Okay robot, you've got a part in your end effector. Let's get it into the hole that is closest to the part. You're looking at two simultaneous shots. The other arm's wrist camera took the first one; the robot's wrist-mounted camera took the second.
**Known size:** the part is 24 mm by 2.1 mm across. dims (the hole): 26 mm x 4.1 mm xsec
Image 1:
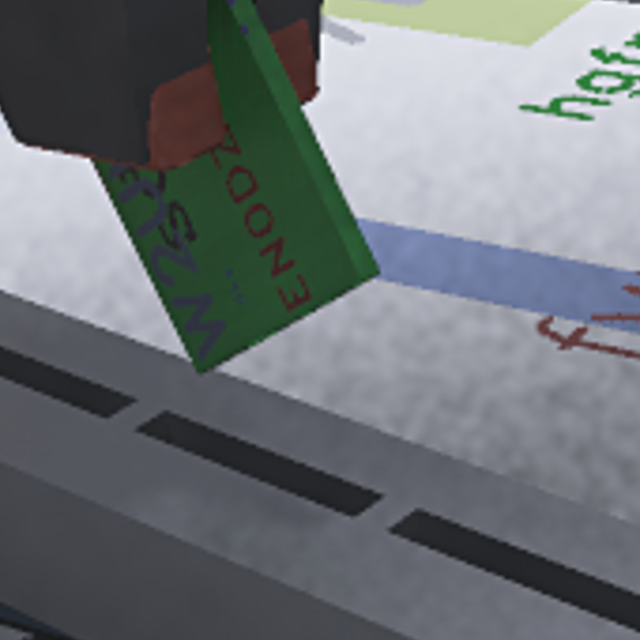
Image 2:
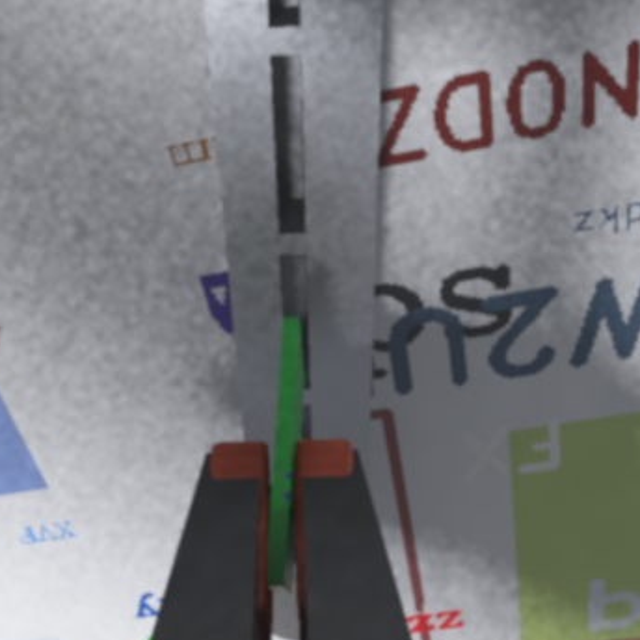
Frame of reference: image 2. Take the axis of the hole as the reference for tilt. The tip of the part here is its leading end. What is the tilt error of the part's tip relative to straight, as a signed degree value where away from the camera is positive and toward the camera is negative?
-35°
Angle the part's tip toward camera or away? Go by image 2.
away
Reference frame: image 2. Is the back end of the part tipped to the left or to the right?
left
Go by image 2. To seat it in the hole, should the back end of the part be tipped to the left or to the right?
right
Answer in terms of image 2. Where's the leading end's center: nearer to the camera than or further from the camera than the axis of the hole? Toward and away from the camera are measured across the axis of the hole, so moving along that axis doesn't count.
Nearer
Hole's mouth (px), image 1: [255, 462]
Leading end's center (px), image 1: [285, 327]
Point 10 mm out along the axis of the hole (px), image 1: [240, 356]
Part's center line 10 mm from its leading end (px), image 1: [228, 210]
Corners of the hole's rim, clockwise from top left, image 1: [132, 430], [165, 410], [386, 496], [353, 518]
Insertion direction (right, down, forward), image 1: [0.05, 0.76, 0.65]
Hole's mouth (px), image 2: [295, 325]
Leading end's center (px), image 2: [294, 349]
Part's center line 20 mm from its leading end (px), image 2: [286, 493]
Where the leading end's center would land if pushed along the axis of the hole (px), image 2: [293, 296]
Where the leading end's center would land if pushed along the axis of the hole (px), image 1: [305, 479]
